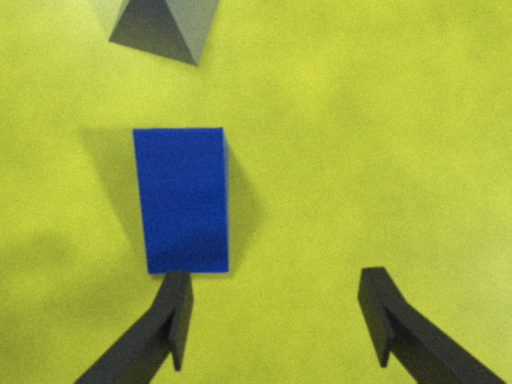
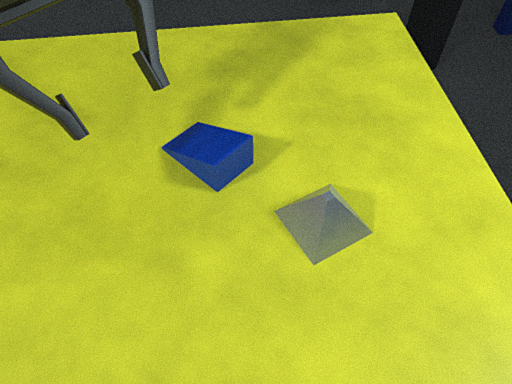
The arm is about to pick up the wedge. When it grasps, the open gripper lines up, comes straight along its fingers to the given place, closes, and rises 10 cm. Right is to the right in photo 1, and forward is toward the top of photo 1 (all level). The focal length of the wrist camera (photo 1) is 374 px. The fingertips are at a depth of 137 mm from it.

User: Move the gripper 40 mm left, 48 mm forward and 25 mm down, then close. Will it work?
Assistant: No.

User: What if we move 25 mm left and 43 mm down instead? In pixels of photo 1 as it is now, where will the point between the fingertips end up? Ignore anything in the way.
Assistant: (219, 272)

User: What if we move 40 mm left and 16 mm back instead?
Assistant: (165, 329)

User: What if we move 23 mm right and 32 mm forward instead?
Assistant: (337, 197)

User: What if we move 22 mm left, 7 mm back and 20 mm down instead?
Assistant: (219, 295)
